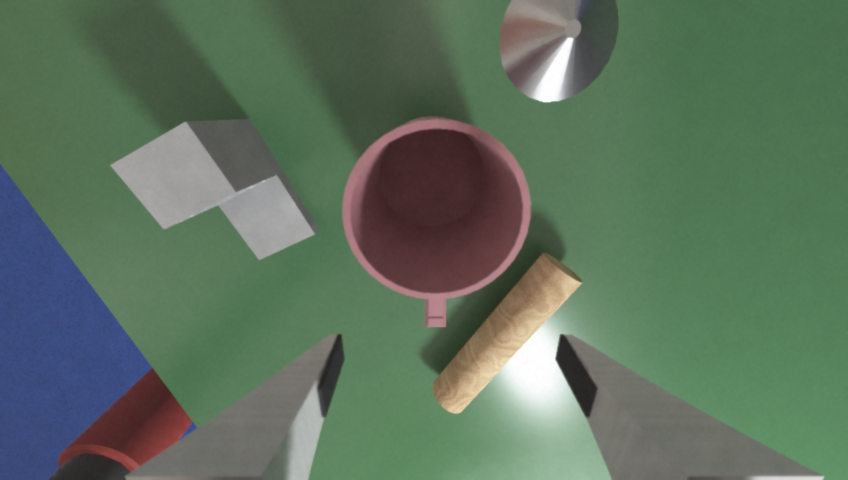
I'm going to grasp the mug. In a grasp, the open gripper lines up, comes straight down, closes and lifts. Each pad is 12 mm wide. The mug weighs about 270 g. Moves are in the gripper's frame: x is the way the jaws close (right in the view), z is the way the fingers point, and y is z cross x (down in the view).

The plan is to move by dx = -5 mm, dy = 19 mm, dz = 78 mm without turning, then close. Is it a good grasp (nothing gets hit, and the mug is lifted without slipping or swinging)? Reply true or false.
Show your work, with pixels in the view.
Open fingertips: (368, 285) and (496, 285)
Their height above the table: 64 mm
Way in: clear.
The fingers overlap it by 27 mm from their tips.
Width at the pads: 11 mm
Once gripped, the pads press on it head-on.
Weight: about 270 g
Center of mass: (433, 199), 54 mm horizontally from the middle of where it's gripped
The pads can hold that.
Answer: true

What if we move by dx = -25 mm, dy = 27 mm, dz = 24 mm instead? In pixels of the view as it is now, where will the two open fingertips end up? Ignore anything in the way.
(308, 356) and (476, 356)

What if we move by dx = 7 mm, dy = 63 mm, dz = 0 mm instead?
(373, 455) and (550, 455)

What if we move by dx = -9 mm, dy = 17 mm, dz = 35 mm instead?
(345, 324) and (506, 324)

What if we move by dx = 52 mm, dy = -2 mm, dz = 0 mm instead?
(478, 341) and (693, 341)
